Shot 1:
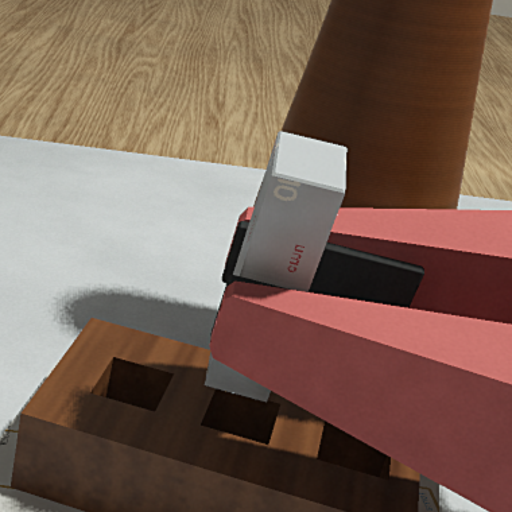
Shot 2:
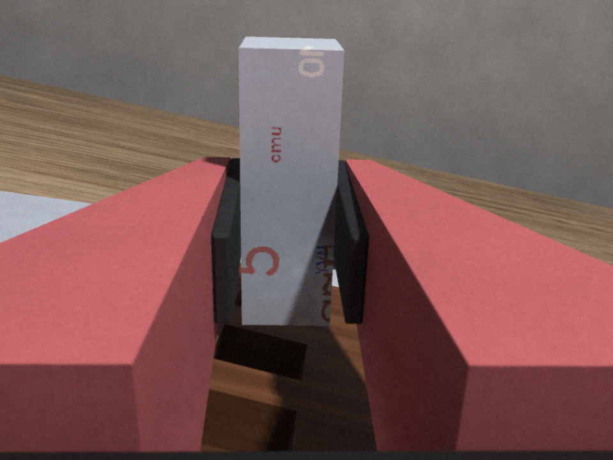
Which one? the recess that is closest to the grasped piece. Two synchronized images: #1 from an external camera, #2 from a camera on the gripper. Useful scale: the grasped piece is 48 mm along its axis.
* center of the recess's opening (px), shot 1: [241, 414]
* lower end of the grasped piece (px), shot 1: [238, 369]
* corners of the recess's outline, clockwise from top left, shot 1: [216, 385], [280, 403], [268, 445], [200, 425]
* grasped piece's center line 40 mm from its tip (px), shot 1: [297, 198]
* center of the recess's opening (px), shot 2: [261, 350]
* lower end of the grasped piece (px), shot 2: [285, 309]
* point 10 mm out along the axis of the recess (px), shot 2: [272, 303]
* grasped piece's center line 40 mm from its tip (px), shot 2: [290, 93]
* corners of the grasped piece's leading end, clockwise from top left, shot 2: [247, 294], [323, 295], [327, 326], [244, 325]
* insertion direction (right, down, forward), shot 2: [-0.23, 0.92, 0.32]
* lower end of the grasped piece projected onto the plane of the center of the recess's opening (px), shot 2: [276, 346]
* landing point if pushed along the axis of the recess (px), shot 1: [230, 404]

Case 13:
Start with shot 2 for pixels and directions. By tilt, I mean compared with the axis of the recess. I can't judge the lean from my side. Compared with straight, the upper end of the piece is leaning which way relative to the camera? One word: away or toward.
toward

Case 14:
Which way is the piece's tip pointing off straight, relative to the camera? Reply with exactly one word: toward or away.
away

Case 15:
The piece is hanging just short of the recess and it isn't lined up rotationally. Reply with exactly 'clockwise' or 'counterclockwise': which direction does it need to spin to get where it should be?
clockwise

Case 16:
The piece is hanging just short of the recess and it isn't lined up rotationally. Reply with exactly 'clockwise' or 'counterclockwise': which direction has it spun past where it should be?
counterclockwise

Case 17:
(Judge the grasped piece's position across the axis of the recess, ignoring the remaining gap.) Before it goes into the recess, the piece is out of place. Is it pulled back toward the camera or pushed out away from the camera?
Pushed out

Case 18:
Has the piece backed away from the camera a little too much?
Yes

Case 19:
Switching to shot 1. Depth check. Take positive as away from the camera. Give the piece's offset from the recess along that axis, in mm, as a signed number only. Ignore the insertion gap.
+2.7

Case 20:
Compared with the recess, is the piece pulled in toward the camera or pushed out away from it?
Pushed out
